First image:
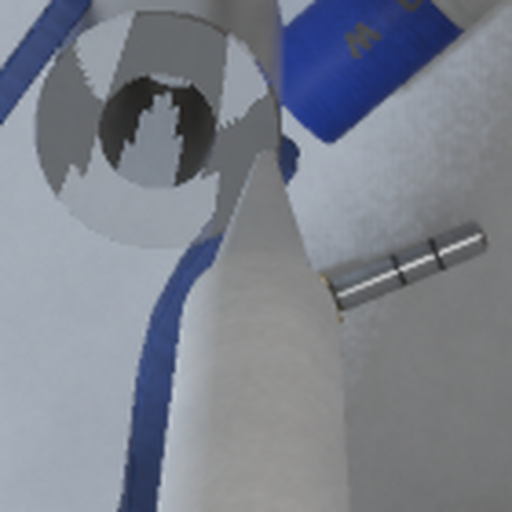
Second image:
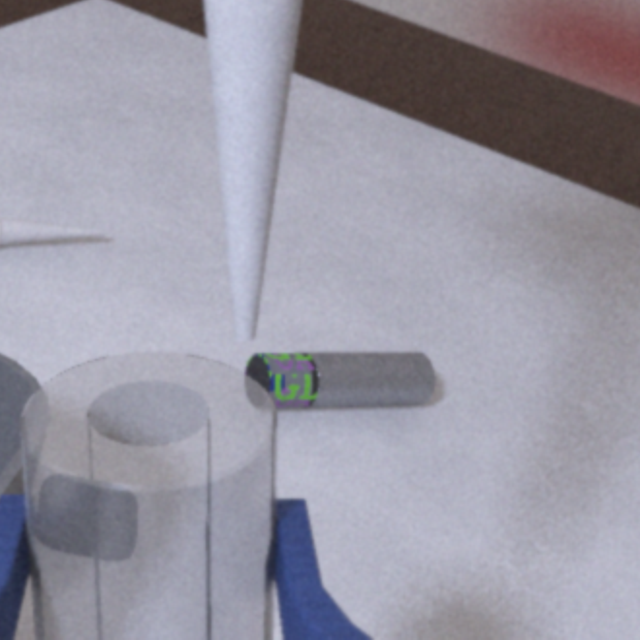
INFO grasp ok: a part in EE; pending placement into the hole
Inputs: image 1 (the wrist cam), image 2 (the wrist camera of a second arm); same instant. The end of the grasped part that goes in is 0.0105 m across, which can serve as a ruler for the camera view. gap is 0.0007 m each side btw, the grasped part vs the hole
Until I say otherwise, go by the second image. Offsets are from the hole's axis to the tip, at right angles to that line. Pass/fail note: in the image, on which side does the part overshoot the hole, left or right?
Right

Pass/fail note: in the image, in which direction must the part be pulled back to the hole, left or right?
Left

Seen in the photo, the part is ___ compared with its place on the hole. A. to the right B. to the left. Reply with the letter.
A

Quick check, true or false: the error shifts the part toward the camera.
False
